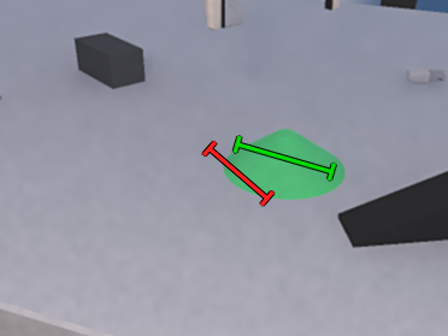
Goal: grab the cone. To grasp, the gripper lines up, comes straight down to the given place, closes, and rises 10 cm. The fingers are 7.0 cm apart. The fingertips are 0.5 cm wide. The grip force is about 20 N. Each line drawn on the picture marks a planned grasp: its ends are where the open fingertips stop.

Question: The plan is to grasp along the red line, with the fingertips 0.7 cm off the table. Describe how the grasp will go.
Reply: The fingers miss it, and close on air.
